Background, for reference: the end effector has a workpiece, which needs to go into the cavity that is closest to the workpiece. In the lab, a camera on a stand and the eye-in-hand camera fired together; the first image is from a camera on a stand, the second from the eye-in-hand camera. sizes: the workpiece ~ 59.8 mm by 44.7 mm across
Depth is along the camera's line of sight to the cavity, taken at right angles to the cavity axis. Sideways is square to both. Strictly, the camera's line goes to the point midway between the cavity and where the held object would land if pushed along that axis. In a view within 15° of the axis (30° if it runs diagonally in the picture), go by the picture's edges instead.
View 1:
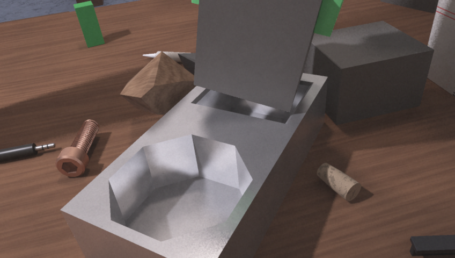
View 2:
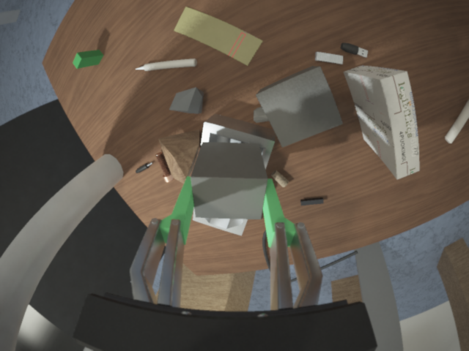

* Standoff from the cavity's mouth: 8.0 mm
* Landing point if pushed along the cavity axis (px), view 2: (231, 157)
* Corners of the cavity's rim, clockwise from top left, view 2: (211, 134), (264, 149), (253, 182), (206, 167)
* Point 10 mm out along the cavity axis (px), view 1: (252, 78)
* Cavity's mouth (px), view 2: (233, 159)
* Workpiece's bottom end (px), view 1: (250, 80)
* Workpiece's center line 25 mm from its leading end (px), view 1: (257, 44)
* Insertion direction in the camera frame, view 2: [0.22, -0.52, 0.82]
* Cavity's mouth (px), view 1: (253, 92)
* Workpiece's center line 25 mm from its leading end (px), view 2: (229, 172)
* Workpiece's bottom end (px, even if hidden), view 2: (230, 160)
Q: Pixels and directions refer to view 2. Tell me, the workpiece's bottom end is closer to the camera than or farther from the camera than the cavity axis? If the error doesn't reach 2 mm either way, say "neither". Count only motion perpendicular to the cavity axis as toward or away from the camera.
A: neither
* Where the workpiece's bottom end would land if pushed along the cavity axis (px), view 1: (251, 91)
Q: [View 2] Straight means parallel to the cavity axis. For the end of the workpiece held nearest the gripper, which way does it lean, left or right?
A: right
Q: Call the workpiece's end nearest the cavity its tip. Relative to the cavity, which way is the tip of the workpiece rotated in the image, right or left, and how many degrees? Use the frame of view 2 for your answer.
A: Left, 12 degrees
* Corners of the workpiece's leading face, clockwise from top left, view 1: (218, 53), (301, 75), (288, 112), (194, 85)
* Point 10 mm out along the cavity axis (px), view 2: (231, 163)
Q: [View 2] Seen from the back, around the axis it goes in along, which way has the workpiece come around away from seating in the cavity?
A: Counterclockwise
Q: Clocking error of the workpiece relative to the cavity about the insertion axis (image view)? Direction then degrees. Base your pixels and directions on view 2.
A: CCW 10 deg
